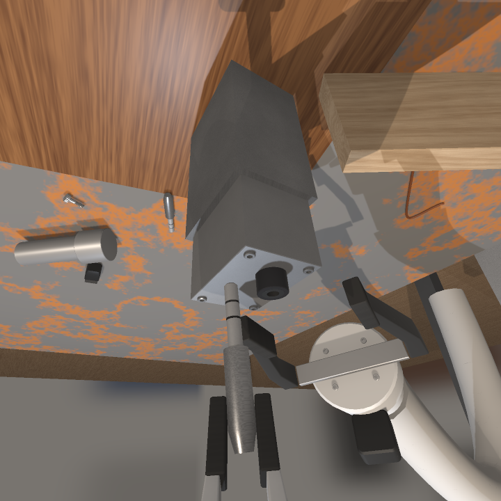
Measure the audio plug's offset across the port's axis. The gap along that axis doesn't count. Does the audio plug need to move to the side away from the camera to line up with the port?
Yes
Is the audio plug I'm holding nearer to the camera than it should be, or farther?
It's nearer than it should be.
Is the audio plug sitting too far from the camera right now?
No
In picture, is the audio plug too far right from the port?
No
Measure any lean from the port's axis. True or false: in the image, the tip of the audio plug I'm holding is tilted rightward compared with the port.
False
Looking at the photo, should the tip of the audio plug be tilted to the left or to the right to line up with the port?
To the right.
